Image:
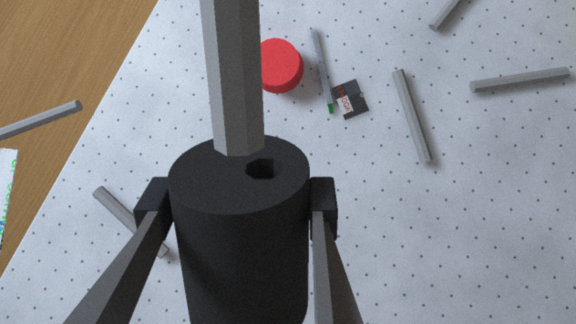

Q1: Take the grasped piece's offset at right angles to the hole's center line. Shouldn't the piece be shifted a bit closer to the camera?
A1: No
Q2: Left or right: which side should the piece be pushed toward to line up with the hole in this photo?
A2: right
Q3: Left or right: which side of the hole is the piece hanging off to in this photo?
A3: left
